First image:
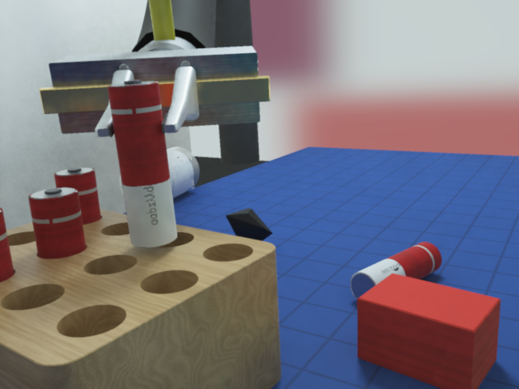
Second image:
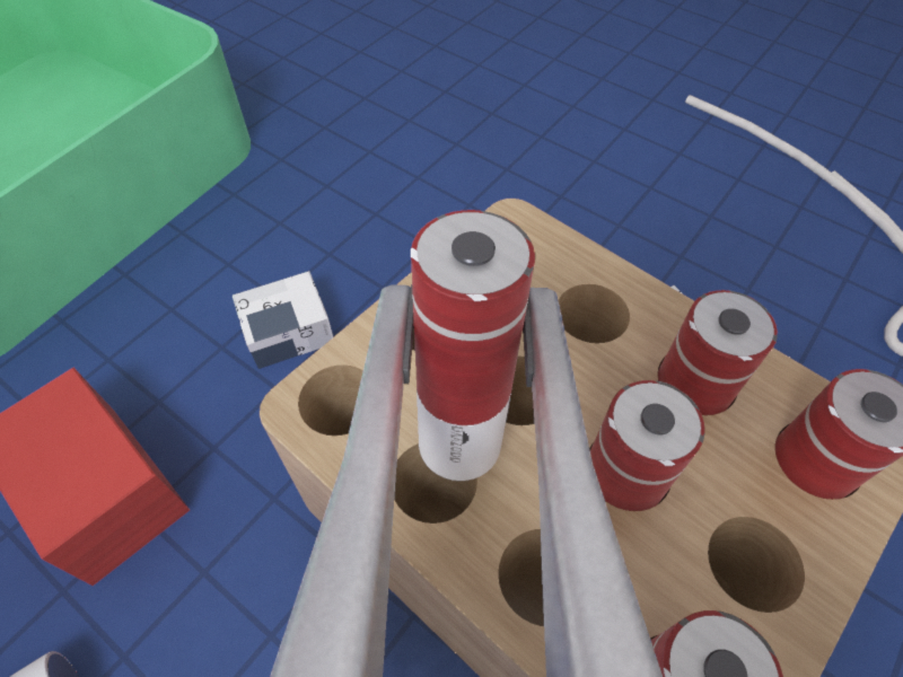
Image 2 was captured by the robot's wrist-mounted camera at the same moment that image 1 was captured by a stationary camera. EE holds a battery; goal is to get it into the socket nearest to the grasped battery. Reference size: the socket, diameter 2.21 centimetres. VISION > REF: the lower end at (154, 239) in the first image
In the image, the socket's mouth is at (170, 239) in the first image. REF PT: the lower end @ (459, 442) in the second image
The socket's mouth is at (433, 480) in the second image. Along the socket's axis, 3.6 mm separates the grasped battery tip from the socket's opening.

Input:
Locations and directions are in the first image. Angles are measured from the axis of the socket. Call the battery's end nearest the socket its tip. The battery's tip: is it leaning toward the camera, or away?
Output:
away
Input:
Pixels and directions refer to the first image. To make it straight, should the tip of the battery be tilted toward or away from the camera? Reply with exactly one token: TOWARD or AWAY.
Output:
TOWARD
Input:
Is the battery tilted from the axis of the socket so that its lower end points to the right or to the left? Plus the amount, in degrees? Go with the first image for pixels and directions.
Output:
1° right
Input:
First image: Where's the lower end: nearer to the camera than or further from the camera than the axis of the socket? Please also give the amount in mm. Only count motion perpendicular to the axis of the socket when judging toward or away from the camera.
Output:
8 mm nearer
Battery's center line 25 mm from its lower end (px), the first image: (147, 186)
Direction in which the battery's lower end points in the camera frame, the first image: [0.07, 0.96, 0.29]
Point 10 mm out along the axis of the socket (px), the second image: (432, 464)
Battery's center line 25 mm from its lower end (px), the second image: (463, 391)
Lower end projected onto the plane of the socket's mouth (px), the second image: (459, 448)
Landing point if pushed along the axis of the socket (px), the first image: (155, 246)
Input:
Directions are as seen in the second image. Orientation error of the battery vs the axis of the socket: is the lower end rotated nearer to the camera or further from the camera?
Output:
Nearer
